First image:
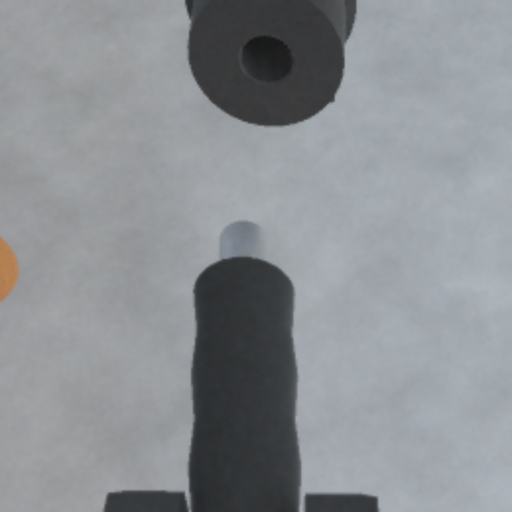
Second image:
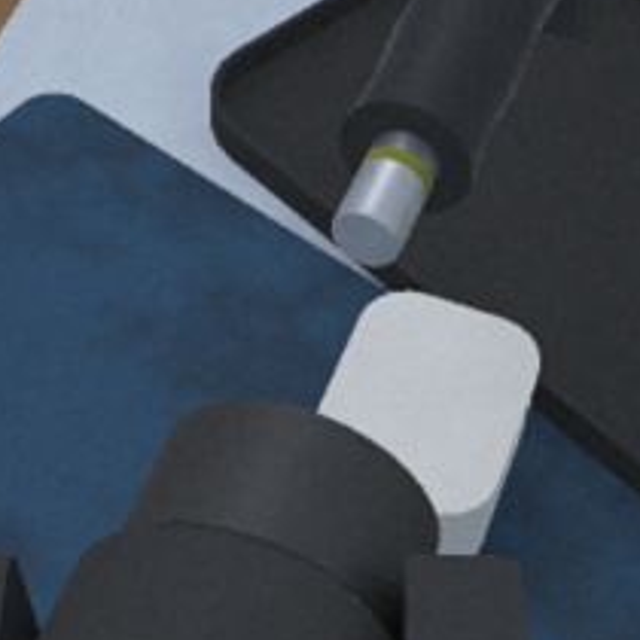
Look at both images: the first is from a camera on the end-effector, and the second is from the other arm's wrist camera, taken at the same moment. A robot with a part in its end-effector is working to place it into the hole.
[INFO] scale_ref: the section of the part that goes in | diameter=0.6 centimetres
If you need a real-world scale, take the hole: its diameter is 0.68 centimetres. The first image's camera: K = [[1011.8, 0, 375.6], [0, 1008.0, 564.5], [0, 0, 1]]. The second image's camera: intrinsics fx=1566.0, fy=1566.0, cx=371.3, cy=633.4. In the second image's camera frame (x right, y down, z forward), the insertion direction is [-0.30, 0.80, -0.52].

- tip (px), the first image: x=244, y=239
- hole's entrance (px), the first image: x=266, y=60
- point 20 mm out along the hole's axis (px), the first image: x=258, y=167
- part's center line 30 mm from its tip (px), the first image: x=245, y=432
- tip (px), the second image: x=364, y=240
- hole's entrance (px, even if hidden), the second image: x=299, y=502
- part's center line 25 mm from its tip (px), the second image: x=465, y=39
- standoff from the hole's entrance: 27.9 mm
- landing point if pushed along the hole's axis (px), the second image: x=245, y=502
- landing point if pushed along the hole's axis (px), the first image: x=256, y=87
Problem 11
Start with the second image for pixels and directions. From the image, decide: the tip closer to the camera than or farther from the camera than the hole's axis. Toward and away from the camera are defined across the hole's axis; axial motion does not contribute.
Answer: farther
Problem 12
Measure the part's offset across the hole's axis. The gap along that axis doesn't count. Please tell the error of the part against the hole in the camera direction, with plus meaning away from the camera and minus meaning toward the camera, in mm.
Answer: +2.8 mm
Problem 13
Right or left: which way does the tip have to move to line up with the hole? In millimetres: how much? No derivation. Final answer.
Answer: right, 3.4 mm
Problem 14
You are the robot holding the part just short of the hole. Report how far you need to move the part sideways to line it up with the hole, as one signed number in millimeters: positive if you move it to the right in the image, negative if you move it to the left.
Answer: +3.4 mm
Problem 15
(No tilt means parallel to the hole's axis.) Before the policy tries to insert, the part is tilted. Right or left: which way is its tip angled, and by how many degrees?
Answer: Left, 2 degrees
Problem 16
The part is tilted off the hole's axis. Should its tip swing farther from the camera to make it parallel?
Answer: no
